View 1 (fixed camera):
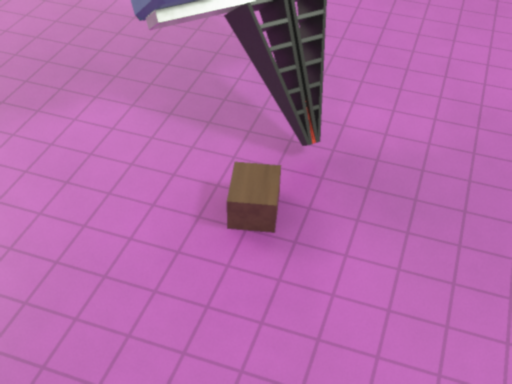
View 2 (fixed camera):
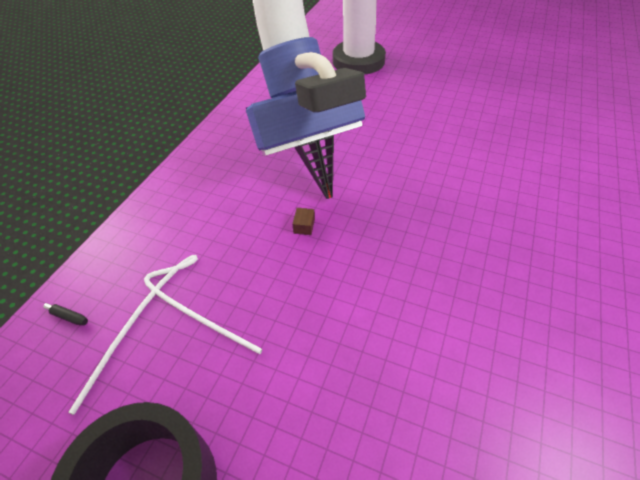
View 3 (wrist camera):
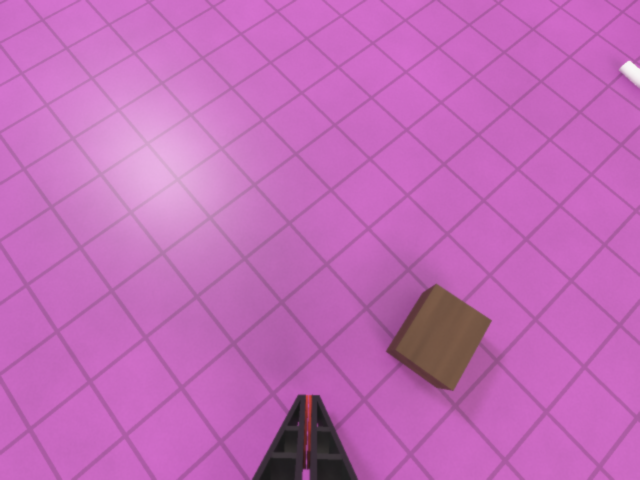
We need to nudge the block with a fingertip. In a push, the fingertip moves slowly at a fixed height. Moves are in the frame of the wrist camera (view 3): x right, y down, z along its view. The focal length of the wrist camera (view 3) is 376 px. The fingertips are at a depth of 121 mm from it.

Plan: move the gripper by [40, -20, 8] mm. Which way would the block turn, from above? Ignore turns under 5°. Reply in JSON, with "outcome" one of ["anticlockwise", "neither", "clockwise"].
{"outcome": "clockwise"}
